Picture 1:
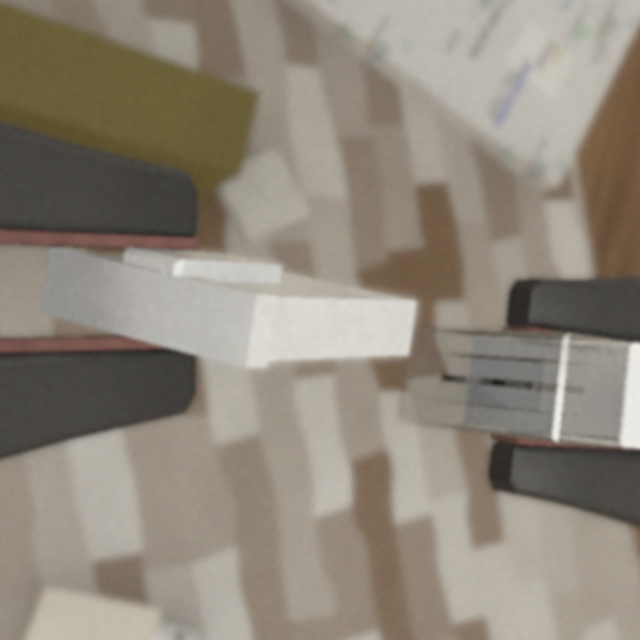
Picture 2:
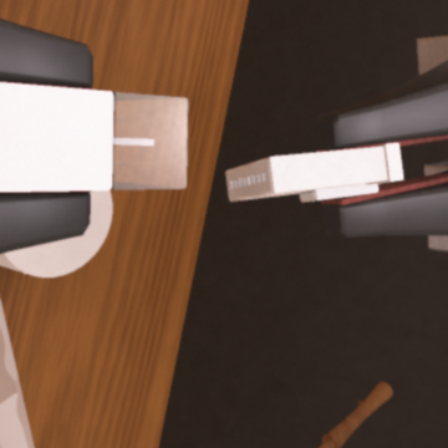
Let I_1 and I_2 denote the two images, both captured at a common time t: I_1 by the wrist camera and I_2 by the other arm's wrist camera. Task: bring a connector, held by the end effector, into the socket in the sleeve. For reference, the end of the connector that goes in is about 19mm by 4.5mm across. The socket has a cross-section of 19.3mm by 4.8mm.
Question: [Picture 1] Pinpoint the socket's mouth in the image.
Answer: [474, 380]
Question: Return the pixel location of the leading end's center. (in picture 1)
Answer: [325, 307]
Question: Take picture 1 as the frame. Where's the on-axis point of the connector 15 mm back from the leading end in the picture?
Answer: [179, 305]
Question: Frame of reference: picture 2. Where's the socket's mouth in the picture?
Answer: [133, 141]
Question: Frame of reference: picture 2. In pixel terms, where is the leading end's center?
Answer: [246, 181]
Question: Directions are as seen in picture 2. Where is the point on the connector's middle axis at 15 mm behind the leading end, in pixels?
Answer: [348, 170]
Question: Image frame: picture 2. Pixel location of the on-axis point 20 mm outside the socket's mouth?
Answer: [271, 146]
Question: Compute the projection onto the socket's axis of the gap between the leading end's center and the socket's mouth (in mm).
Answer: 16 mm
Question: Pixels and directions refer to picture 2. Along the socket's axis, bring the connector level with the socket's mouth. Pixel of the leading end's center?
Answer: [131, 182]
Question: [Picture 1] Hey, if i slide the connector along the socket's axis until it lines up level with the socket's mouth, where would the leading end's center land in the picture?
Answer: [479, 329]
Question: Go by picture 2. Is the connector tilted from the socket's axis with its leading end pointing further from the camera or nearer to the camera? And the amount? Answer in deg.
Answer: Further, 17.5 degrees
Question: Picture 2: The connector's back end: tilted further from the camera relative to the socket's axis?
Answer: No
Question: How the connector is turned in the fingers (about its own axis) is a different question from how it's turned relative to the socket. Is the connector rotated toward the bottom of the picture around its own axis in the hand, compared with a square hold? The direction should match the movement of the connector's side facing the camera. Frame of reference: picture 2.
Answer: No
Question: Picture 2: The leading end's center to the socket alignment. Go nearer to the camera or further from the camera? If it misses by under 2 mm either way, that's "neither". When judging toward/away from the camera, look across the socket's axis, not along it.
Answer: neither
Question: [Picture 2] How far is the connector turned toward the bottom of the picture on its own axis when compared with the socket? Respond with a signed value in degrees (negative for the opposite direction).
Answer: -8.3
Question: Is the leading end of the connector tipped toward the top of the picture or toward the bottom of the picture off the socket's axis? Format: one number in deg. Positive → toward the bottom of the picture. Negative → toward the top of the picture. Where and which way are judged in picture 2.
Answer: 6.0
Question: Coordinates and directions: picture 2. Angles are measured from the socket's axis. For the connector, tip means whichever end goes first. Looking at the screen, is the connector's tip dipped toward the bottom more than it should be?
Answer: Yes
